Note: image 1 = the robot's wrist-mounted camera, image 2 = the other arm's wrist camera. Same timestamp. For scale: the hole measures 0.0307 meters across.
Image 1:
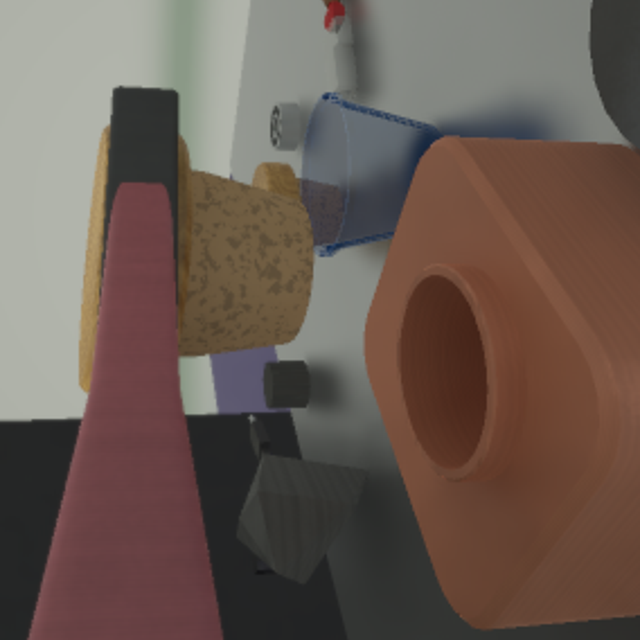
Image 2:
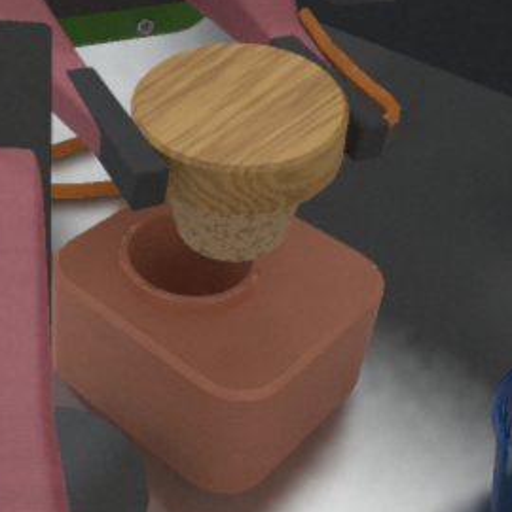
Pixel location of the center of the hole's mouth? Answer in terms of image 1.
[437, 369]
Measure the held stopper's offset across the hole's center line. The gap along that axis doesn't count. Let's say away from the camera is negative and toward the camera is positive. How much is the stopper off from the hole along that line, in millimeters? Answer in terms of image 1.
-5.5 mm
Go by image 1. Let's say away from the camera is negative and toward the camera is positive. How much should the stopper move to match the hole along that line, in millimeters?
+5.5 mm
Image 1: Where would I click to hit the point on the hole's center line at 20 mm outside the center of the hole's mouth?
[319, 372]
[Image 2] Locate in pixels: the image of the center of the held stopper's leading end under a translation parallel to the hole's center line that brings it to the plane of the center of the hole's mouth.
[221, 299]
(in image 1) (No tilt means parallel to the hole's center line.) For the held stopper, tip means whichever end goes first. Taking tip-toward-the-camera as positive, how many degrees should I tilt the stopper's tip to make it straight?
5 degrees
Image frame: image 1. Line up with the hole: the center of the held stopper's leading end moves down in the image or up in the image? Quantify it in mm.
down, 16.3 mm
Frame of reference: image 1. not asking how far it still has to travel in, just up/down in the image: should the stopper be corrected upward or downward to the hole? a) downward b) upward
a
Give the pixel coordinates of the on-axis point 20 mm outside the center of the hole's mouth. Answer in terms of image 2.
[197, 187]
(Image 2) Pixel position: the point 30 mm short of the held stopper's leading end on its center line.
[238, 109]
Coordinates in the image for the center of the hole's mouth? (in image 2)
[190, 252]
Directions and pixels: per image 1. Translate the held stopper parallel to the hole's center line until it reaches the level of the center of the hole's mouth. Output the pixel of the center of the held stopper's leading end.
[418, 271]
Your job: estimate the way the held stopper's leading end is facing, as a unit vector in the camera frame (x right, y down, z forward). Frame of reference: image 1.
[0.96, 0.09, 0.25]
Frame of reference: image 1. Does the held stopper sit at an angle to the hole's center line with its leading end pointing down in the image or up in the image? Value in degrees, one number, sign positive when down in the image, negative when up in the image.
4
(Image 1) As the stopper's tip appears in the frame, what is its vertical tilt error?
Tip tilted down
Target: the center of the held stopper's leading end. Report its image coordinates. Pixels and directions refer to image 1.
[288, 270]
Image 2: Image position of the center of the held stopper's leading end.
[232, 221]
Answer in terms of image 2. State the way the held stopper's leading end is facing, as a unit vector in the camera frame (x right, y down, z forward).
[0.03, 0.75, 0.67]
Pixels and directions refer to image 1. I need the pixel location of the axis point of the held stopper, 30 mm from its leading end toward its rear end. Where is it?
[107, 256]
